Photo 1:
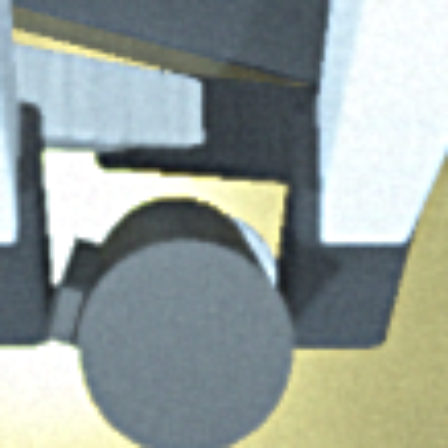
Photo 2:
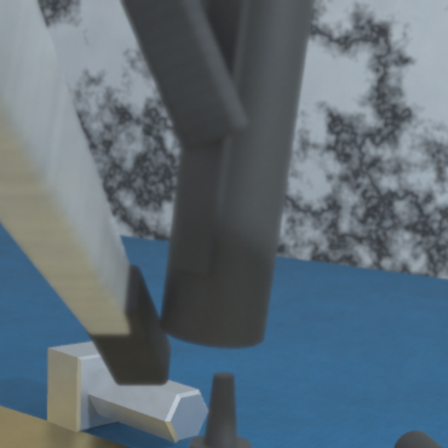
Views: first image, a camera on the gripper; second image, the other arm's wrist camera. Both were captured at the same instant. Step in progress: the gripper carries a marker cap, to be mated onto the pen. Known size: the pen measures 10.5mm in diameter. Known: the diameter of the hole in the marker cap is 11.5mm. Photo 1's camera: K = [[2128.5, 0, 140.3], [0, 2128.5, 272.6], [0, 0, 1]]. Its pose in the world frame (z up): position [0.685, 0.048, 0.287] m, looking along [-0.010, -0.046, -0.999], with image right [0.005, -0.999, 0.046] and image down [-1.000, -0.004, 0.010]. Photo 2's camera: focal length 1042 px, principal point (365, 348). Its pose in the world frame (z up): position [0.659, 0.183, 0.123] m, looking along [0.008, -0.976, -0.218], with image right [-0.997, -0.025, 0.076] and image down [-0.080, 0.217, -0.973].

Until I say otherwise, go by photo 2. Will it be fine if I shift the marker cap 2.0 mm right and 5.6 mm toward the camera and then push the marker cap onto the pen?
No. That move goes the wrong way. Tilt the marker cap's tail end 5° left and 3° away from the camera, pivoting on its leading end. Move the marker cap 2.0 mm right and 5.6 mm away from the camera. Then push it straight on.
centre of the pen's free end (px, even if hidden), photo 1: (229, 287)
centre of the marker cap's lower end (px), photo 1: (174, 276)
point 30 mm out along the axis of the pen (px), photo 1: (262, 293)
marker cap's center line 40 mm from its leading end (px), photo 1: (182, 331)
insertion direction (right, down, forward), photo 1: [-0.05, -0.01, 1.00]
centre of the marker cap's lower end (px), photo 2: (212, 332)
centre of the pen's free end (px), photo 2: (223, 374)
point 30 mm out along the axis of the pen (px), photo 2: (233, 175)
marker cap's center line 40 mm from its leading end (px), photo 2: (249, 50)
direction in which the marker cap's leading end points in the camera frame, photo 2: [-0.17, 0.95, 0.26]
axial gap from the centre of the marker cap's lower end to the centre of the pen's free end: 7.6 mm
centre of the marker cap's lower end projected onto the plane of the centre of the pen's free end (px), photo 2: (209, 383)
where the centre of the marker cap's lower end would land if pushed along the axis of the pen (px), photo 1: (169, 275)
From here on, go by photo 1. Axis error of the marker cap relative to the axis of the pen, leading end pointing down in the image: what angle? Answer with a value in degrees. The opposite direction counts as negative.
-5
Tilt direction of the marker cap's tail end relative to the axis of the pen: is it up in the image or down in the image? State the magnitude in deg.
down, 5°
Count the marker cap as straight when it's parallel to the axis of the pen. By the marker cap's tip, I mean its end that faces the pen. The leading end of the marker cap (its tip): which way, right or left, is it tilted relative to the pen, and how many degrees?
Right, 3°
